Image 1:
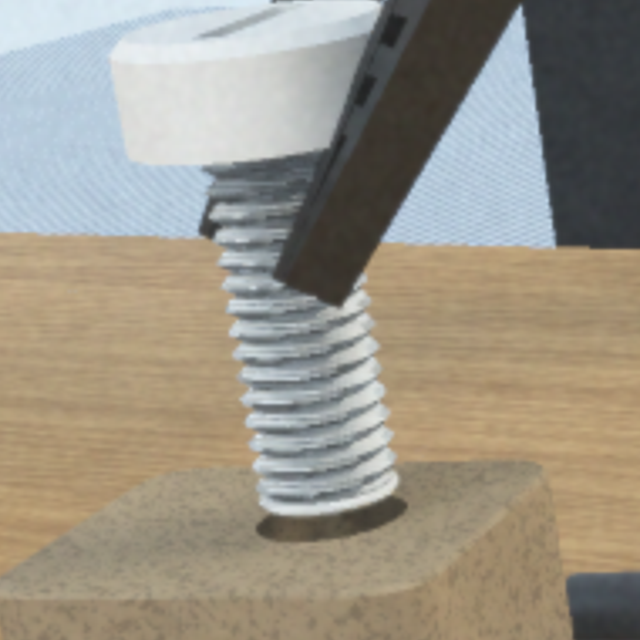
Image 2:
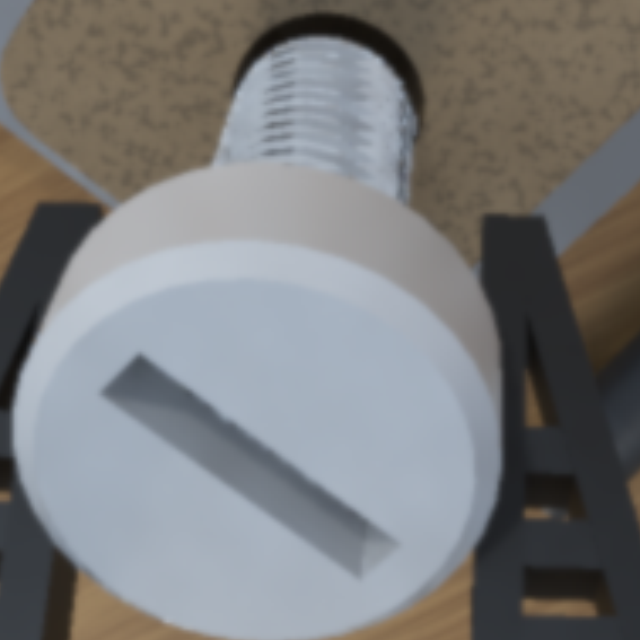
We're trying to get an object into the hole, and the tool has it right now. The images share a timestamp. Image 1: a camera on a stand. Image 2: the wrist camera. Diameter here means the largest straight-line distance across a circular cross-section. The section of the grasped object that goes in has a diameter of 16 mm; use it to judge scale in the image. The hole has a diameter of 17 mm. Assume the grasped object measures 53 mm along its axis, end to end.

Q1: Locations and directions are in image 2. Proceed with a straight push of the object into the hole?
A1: Yes. It's lined up and straight, so slide it straight in.
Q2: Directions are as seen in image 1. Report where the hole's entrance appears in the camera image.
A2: (331, 517)
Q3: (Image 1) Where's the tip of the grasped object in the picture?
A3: (330, 495)
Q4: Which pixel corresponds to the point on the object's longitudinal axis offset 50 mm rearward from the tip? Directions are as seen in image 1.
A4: (255, 45)
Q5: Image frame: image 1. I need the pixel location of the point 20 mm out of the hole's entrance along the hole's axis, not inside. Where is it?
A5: (301, 344)
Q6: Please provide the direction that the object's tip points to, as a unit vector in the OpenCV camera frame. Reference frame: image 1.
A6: [0.12, 0.93, 0.34]
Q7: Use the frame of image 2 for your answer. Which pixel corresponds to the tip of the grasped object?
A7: (324, 119)
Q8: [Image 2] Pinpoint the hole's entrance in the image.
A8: (328, 104)
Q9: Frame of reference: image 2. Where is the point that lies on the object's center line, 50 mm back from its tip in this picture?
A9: (258, 446)
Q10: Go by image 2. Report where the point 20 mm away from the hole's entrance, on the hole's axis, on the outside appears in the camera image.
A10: (307, 206)
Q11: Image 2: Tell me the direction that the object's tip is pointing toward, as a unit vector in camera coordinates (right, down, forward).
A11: [0.03, -0.52, 0.85]
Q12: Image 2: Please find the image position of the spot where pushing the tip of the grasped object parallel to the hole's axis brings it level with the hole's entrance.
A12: (326, 107)
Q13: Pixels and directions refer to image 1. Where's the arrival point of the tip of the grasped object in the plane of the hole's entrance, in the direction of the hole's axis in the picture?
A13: (334, 517)
